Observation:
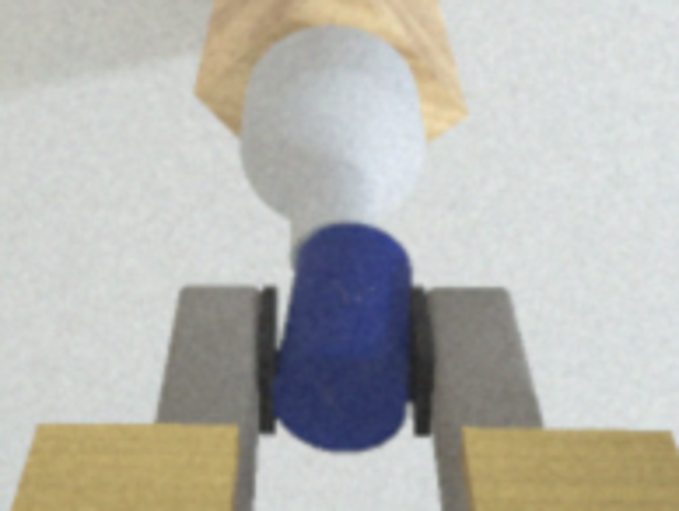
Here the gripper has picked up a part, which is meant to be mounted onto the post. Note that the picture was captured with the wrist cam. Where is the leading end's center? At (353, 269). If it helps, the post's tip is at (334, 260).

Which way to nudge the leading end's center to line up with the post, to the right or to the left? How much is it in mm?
left, 2.7 mm

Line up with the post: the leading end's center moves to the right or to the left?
left

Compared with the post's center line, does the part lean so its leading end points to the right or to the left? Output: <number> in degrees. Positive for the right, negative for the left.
5

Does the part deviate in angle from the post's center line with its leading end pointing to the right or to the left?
right
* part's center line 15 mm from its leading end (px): (346, 338)
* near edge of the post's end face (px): (332, 223)
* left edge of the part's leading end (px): (296, 267)
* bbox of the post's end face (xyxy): [289, 223, 379, 296]
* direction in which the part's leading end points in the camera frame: [0.14, -0.49, 0.86]
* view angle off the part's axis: 36°
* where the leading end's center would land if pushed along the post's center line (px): (353, 260)
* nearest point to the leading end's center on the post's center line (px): (334, 269)
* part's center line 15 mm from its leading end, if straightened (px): (357, 338)
